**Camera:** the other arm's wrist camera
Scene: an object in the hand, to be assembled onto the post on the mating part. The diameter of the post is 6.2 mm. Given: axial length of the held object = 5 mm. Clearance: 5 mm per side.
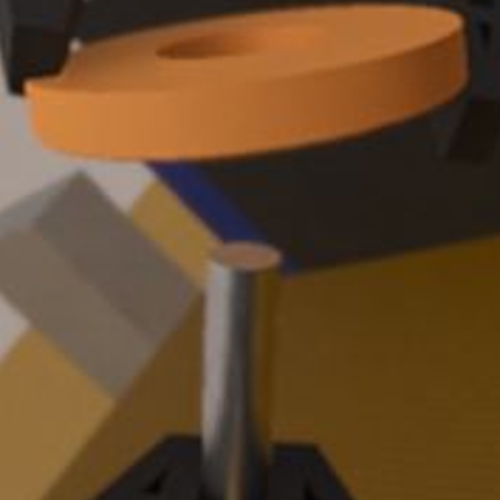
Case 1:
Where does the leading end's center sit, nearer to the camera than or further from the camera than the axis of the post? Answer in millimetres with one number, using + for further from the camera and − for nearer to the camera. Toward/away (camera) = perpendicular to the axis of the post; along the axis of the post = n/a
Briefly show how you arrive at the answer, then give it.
Leading end at [249, 98], post at [244, 255]
Gap along the axis ≈ 11.1 mm
Pushed straight on, it lands at [244, 211]
Its miss has a component of 44.6 px further from the camera
Scale that way ≈ 3.7 px/mm
Offset = 44.6 / 3.7 = 12.1 mm
So: 12.1
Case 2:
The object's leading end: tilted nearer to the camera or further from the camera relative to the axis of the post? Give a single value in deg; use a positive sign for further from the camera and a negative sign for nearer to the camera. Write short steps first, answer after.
If it were straight, the object would be seen about 79° from end-on
It's seen about 78° from end-on
Its rear end leans 79 - 78 = 1° nearer to the camera, so its leading end points further from the camera
So: 1
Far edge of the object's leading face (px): [250, 61]
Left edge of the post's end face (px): [207, 254]
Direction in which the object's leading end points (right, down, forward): [0.12, 0.98, 0.17]
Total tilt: 10 deg
